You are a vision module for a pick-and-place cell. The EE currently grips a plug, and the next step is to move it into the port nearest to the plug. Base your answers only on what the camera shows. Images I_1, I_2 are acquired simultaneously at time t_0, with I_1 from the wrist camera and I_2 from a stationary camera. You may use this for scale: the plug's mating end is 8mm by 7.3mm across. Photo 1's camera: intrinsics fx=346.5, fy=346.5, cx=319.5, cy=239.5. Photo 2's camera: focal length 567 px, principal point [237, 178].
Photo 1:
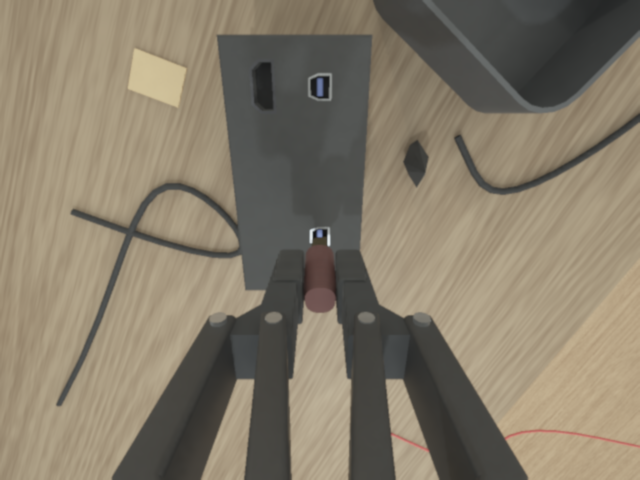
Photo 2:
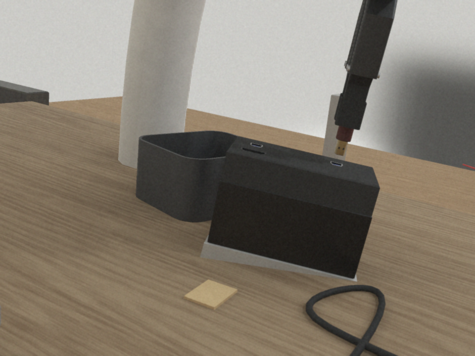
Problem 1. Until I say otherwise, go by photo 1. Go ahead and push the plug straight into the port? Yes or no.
Yes. It's lined up and straight, so push it straight in.
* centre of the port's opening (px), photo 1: [319, 236]
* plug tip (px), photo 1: [319, 244]
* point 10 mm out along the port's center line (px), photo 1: [320, 245]
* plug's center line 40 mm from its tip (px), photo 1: [320, 294]
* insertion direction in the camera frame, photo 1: [0.00, -0.44, 0.90]
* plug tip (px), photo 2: [339, 154]
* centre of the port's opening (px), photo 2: [336, 164]
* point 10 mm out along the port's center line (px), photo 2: [339, 152]
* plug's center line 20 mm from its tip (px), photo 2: [345, 130]
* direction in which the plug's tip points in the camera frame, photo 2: [-0.20, 0.94, 0.28]
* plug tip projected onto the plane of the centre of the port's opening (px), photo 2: [336, 164]
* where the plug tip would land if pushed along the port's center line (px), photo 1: [319, 236]
